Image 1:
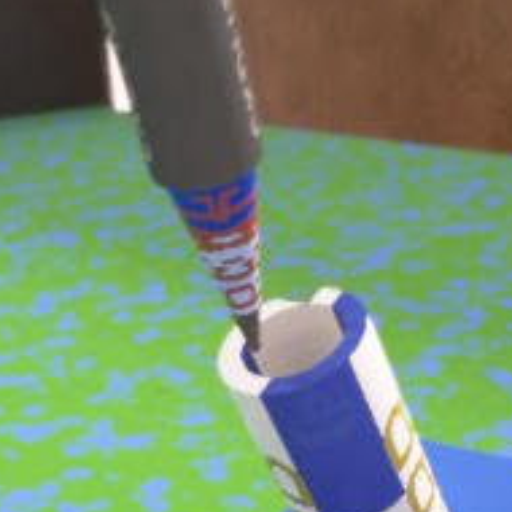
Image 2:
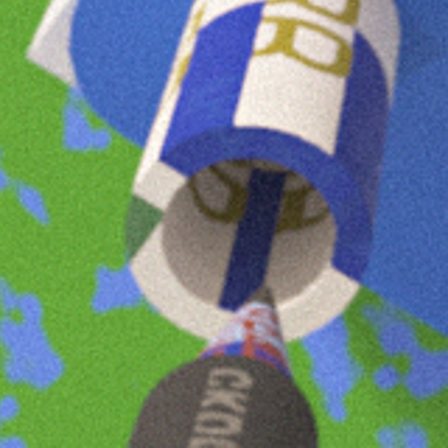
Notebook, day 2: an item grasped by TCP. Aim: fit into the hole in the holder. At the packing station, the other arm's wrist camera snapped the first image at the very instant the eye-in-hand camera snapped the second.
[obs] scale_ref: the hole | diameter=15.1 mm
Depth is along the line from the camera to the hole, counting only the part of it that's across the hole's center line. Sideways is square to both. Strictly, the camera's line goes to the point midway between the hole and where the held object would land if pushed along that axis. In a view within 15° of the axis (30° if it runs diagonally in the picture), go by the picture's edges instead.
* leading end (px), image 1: [255, 349]
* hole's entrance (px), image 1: [292, 339]
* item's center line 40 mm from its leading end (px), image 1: [186, 83]
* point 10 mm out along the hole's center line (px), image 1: [267, 282]
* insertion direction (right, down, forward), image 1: [0.27, 0.77, 0.58]
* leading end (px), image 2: [265, 294]
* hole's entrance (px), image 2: [248, 236]
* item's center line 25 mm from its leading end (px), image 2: [233, 416]
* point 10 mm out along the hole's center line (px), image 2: [234, 297]
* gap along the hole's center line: 1.2 mm
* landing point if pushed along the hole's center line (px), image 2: [266, 287]
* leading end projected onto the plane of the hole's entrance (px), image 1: [258, 355]

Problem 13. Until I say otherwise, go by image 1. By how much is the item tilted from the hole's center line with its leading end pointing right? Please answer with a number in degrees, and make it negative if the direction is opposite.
-8.7

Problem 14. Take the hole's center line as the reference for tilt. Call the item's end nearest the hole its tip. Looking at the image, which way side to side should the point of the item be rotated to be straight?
Right
